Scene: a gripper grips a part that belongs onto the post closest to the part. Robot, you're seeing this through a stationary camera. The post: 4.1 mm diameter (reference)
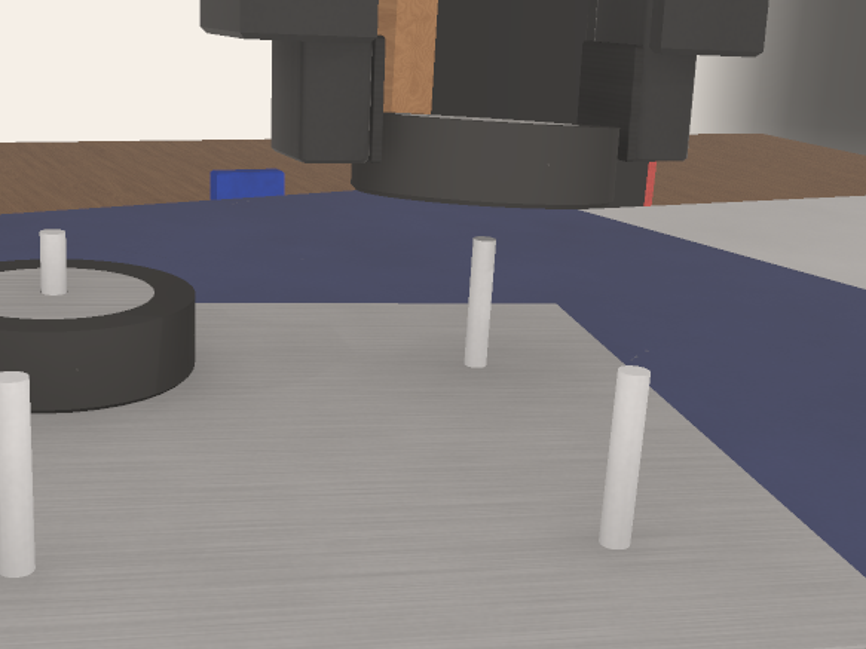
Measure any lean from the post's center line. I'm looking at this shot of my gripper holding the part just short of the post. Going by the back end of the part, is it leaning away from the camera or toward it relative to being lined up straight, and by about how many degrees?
Away from the camera, 6°
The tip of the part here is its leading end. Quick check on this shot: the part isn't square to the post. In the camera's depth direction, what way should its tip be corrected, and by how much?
Away from the camera, 6°
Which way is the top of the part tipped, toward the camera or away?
away
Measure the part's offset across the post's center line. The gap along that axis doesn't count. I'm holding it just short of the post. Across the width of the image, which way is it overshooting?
To the left.
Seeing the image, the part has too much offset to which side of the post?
The left
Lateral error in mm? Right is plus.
-1 mm
